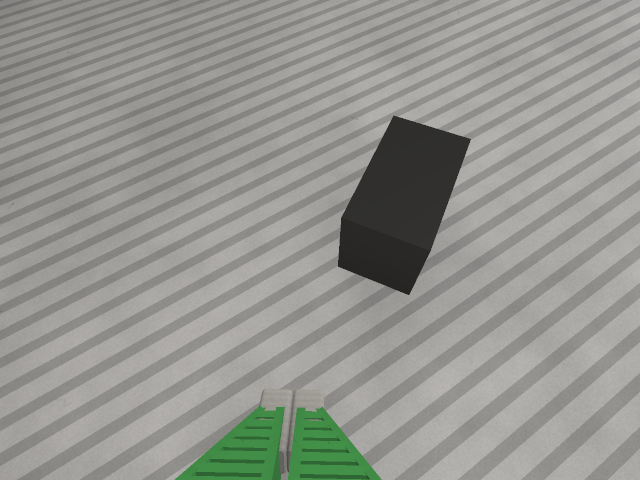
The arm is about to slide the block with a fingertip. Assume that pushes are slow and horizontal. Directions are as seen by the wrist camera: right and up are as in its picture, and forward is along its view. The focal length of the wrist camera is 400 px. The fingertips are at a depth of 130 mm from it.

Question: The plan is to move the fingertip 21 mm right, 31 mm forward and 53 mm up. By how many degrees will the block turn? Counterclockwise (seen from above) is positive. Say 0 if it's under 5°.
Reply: -6
